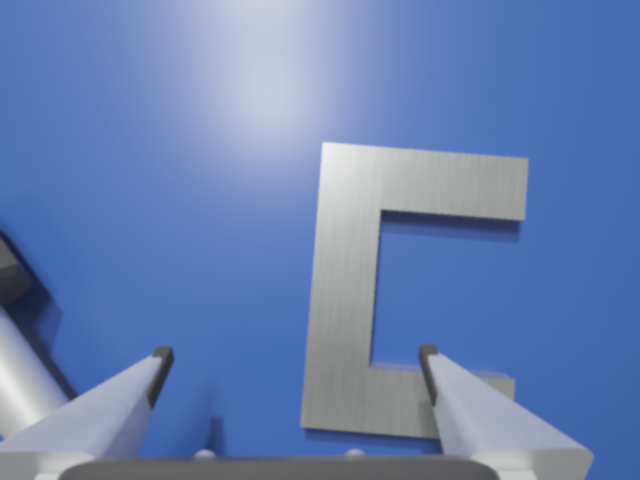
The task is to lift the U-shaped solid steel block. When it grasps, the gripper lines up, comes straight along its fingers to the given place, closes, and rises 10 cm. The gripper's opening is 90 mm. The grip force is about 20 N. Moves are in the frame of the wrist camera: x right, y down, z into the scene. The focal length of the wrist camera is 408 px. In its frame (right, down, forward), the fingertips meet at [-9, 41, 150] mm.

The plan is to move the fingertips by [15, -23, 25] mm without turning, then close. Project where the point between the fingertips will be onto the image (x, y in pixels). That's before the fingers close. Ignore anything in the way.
[334, 281]

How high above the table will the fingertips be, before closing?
21 mm

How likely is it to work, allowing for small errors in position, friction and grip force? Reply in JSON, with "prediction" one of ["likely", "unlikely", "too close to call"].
{"prediction": "unlikely"}
